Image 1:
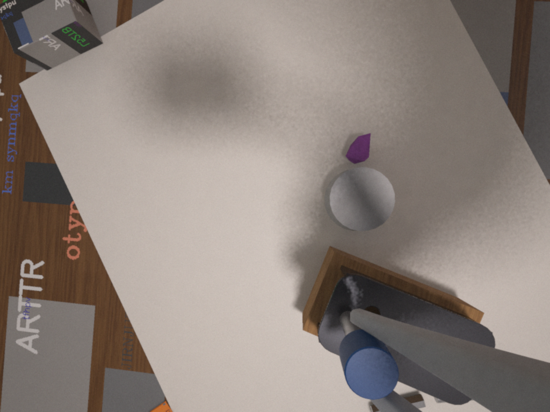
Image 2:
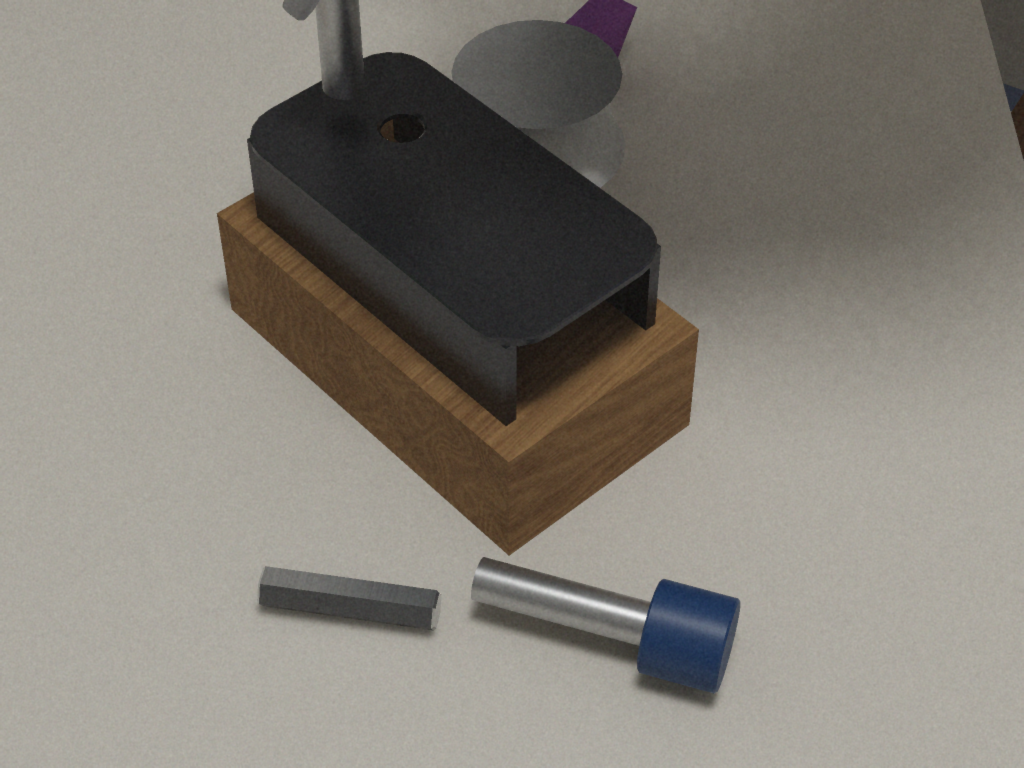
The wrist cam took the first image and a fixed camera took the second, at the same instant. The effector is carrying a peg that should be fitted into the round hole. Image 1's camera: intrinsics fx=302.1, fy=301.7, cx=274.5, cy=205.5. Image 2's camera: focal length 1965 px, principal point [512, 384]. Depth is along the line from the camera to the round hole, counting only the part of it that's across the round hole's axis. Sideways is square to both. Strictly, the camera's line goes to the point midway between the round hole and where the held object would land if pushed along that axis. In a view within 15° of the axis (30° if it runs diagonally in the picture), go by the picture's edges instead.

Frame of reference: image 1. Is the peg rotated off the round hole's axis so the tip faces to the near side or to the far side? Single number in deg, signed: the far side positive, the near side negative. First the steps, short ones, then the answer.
Tip at [348, 319]
50 mm back along its center line: [368, 366]
If it were straight, that would be at [367, 365]
The difference has a component of 0.5 px to the far side
At about 2.56 px/mm, that's 0.5 / 2.56 = 0.2 mm
Its tail end leans asin(0.2 / 50) = 0° that way
Answer: 0
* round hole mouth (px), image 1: [371, 315]
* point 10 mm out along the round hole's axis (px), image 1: [376, 322]
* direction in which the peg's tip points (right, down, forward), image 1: [0.08, 0.00, 1.00]
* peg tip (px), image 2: [343, 85]
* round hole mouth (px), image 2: [402, 126]
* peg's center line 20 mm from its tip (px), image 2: [338, 15]
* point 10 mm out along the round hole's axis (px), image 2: [400, 91]
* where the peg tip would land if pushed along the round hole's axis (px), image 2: [345, 108]
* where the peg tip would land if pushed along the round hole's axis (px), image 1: [346, 315]
